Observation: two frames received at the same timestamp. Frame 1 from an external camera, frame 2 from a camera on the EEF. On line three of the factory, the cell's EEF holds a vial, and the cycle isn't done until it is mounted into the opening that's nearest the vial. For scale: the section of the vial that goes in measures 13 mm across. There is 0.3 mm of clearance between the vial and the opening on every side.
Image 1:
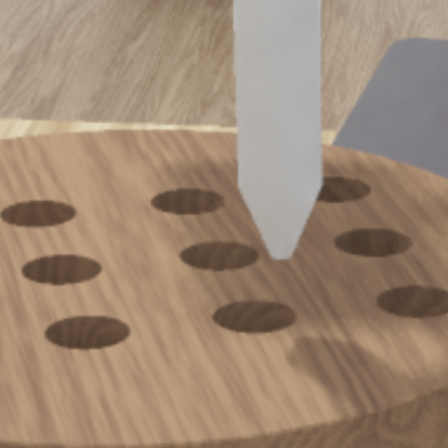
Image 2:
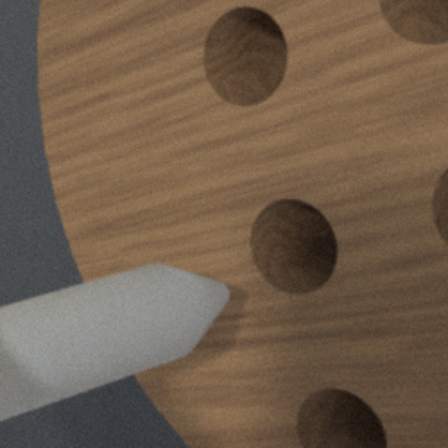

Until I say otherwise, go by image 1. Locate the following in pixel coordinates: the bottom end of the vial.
(281, 255)
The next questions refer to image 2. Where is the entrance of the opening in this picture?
(292, 246)
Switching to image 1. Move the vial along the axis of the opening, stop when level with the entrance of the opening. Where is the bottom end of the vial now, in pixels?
(281, 324)
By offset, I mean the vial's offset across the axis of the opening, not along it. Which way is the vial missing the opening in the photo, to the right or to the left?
It's missing it to the right.
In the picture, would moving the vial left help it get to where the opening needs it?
Yes
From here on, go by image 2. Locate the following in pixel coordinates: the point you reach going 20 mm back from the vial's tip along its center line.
(118, 325)
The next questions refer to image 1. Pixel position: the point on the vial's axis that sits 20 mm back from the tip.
(279, 133)
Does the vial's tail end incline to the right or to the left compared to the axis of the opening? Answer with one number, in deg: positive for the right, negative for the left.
-1
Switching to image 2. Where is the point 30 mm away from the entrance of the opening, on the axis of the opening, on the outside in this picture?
(144, 294)
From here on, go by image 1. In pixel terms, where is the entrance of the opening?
(254, 316)
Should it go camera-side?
No.
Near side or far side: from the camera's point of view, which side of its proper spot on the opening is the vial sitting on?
Near side
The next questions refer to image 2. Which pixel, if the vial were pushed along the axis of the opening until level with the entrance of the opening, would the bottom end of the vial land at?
(274, 275)
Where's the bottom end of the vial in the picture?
(219, 293)
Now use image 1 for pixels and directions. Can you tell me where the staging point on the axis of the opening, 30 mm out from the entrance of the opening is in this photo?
(253, 137)
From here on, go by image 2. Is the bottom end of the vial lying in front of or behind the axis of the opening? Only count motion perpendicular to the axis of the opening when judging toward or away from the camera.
Behind
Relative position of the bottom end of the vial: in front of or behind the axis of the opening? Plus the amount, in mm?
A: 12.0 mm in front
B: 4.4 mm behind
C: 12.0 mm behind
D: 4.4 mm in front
B
